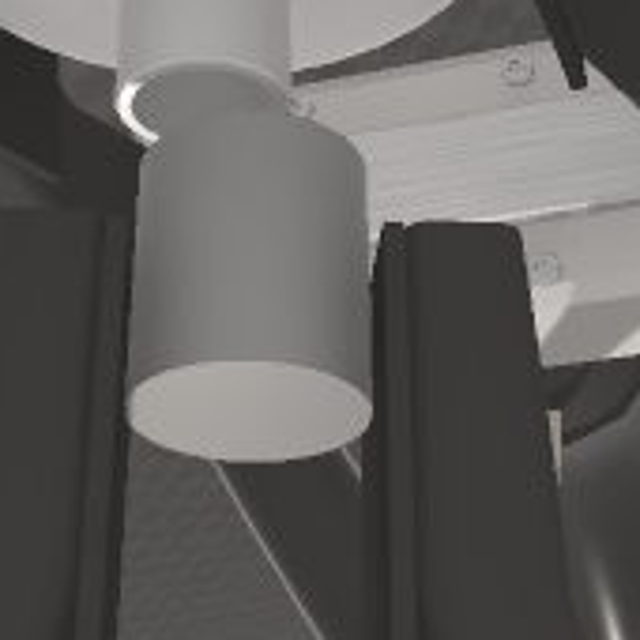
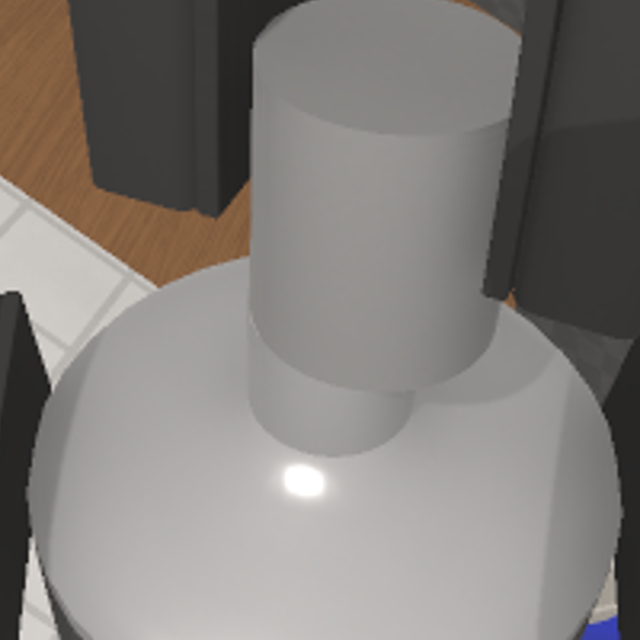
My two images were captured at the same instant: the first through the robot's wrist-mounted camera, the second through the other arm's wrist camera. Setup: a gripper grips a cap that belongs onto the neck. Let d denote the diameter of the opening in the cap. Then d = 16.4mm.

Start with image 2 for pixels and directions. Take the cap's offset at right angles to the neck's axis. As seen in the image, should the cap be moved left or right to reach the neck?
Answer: Left
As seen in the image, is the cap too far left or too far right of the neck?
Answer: Too far right
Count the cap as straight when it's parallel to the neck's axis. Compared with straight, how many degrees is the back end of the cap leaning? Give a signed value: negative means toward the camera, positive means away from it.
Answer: +5°
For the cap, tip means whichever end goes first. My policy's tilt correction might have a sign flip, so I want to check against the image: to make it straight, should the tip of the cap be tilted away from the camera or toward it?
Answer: The tip should be tilted away from the camera.
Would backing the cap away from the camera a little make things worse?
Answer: No
